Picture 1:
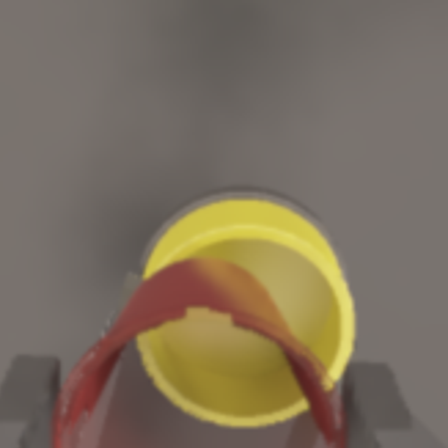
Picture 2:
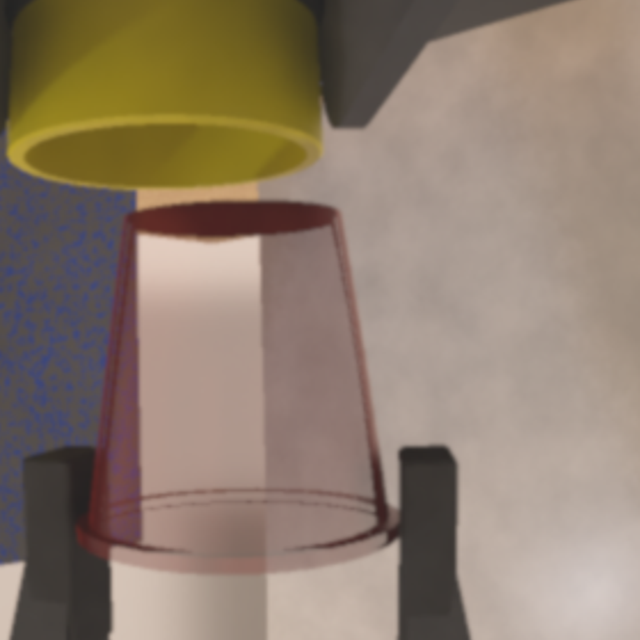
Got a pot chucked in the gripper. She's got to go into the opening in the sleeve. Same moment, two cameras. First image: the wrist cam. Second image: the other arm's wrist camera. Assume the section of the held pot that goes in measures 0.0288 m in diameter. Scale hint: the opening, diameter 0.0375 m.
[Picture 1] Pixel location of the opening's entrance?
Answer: [245, 329]

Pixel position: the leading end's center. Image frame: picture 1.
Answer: [201, 331]

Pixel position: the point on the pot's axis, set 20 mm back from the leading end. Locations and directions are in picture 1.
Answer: [200, 381]

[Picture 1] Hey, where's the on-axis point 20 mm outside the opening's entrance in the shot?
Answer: [249, 378]

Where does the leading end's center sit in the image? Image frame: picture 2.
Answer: [232, 217]

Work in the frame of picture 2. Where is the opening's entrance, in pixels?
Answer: [165, 160]

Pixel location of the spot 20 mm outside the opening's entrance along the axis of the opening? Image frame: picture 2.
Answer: [167, 312]

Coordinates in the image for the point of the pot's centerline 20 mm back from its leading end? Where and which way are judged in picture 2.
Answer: [236, 369]

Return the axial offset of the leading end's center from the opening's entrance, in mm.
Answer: 8

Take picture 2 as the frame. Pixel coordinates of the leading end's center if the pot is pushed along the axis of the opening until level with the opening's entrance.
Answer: [231, 161]

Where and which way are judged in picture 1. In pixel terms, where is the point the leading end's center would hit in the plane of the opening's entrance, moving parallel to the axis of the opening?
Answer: [202, 314]

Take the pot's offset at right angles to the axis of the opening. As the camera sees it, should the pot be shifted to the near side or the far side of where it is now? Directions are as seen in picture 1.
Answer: the far side

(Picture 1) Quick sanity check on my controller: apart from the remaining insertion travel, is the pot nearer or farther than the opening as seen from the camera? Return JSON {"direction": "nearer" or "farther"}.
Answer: {"direction": "nearer"}

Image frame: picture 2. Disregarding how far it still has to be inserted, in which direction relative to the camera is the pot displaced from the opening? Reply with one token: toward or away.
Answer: away

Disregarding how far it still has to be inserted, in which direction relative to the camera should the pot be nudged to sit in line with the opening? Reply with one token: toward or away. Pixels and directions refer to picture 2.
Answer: toward
